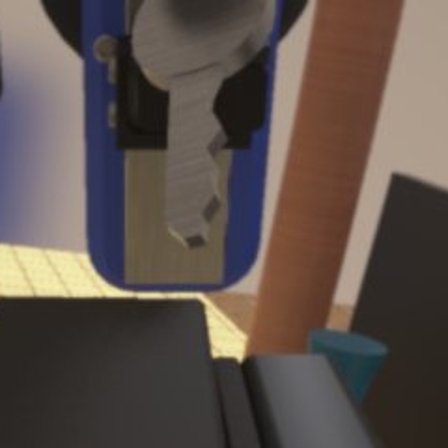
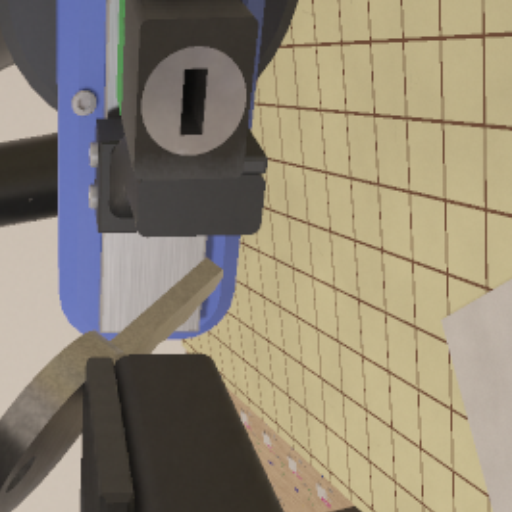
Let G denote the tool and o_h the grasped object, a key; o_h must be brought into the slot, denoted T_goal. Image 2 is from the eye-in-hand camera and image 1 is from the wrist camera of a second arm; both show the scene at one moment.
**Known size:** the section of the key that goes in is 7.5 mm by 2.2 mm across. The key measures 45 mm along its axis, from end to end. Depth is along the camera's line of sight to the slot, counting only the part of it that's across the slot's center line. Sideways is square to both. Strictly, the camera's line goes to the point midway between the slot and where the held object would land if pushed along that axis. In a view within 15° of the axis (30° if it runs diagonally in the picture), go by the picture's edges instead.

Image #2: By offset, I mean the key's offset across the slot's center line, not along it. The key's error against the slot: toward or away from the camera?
Away
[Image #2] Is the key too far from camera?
Yes
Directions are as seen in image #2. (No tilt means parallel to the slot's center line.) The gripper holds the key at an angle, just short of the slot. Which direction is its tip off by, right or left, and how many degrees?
Right, 30 degrees
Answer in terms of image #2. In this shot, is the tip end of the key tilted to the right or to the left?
It's tilted to the right.
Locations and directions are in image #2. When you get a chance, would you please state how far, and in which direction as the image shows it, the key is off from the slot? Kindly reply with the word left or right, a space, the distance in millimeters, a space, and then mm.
left 5.3 mm
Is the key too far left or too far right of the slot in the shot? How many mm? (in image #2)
Left, 5.3 mm
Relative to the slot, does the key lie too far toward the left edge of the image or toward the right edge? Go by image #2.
It lies too far toward the left edge.
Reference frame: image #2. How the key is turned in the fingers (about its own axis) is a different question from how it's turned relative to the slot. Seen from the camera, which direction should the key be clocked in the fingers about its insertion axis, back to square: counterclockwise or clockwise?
counterclockwise
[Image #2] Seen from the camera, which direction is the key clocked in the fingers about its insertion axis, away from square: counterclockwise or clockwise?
clockwise
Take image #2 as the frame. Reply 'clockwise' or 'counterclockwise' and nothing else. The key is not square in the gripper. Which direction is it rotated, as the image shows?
clockwise
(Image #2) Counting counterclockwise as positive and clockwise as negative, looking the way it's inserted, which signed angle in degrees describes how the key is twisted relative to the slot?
-25°
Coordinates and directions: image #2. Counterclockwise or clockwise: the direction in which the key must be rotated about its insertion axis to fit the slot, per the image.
counterclockwise
